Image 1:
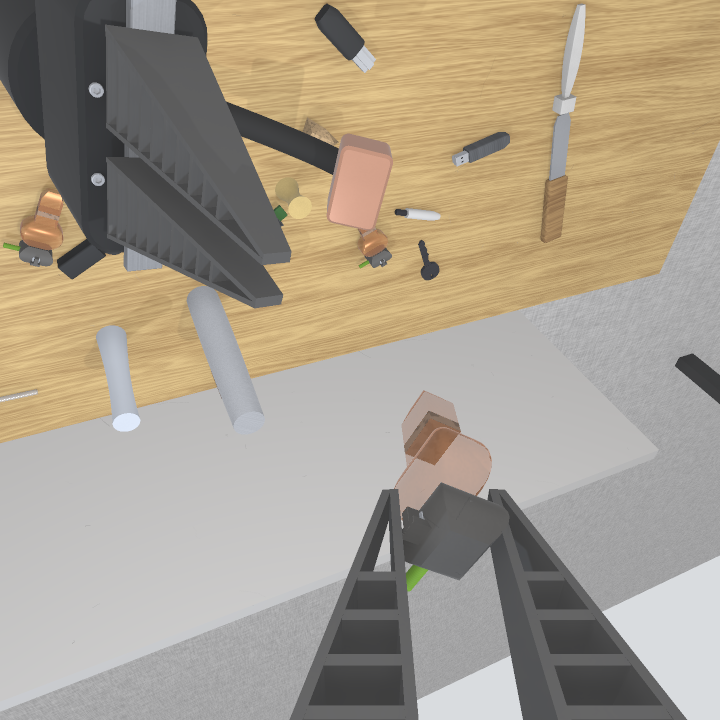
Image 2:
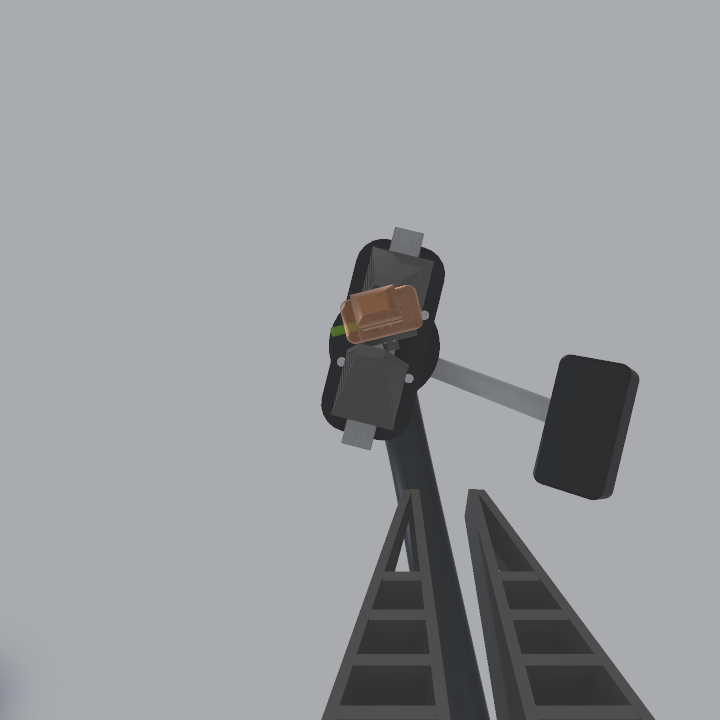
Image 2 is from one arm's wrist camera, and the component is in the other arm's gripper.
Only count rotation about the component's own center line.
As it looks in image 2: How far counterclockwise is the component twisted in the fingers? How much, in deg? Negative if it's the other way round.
27
